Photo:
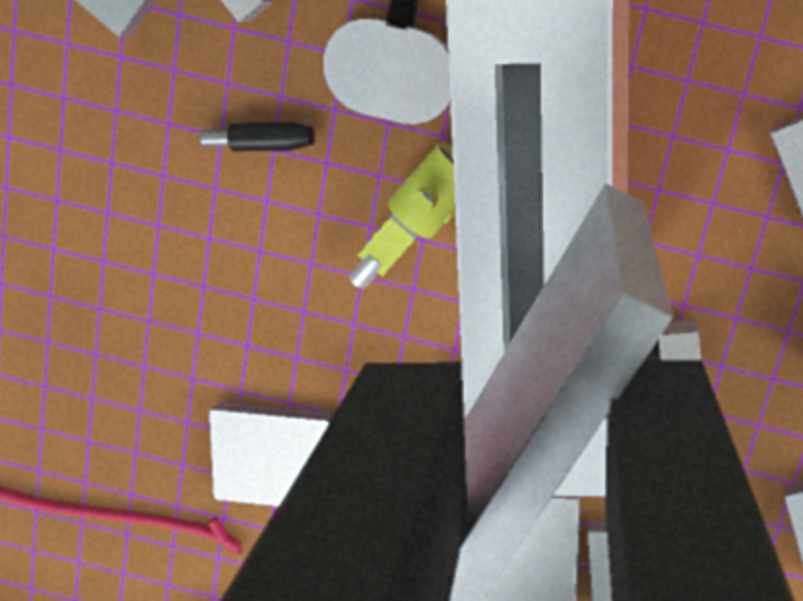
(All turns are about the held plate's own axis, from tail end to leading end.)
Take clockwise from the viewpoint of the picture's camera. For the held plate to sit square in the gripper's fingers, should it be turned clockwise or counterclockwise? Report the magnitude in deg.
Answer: counterclockwise, 29°
